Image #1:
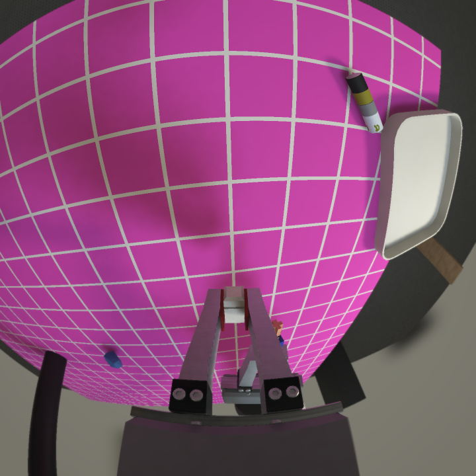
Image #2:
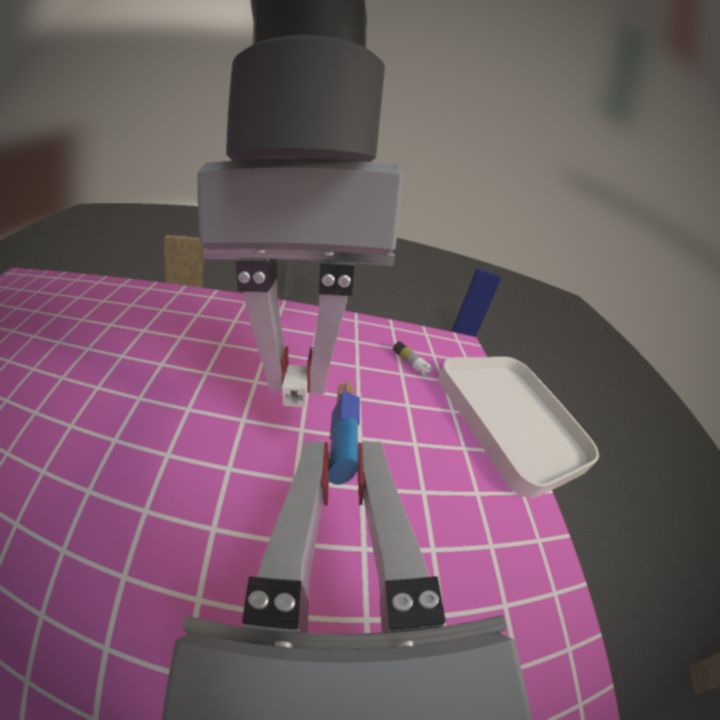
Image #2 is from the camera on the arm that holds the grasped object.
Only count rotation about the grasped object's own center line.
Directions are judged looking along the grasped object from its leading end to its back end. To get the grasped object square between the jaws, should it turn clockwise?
Yes

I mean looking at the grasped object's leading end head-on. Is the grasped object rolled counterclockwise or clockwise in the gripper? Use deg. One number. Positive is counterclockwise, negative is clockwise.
23

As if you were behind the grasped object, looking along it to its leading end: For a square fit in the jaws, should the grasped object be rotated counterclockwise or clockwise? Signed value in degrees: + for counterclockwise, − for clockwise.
23
